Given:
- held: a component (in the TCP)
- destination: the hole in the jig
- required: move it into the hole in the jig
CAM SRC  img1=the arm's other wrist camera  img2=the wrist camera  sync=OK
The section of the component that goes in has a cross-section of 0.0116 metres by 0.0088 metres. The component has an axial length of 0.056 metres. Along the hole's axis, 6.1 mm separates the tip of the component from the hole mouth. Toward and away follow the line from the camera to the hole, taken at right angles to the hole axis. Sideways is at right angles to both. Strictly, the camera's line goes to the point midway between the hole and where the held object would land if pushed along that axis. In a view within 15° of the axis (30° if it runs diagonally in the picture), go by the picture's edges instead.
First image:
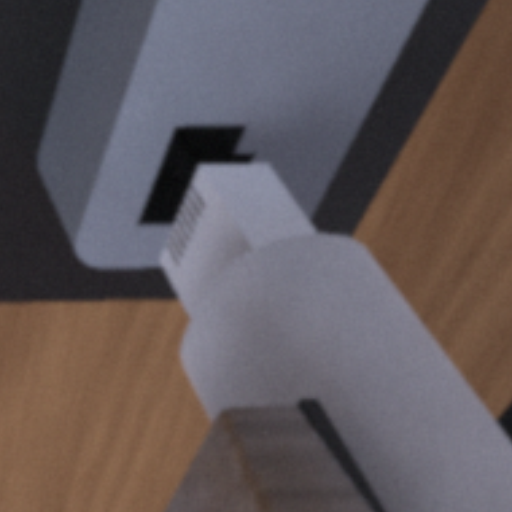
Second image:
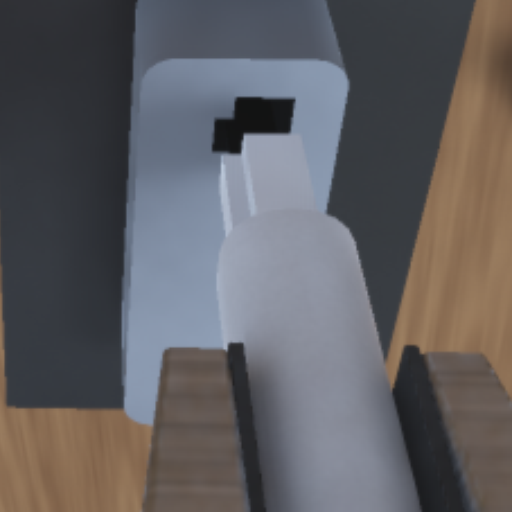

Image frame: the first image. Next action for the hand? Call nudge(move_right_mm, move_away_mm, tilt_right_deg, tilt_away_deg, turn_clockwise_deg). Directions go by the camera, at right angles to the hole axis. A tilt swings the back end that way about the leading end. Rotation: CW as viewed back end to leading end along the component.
nudge(0.1, 0.0, 0, 0, 0)
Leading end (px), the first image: (210, 212)
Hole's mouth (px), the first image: (189, 177)
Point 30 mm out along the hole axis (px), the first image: (313, 378)
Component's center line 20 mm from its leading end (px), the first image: (293, 347)
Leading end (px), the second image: (267, 169)
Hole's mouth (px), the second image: (260, 135)
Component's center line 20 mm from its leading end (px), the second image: (290, 300)
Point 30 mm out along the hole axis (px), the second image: (295, 330)
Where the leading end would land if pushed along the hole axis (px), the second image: (260, 135)
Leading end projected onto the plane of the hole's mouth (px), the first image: (189, 177)
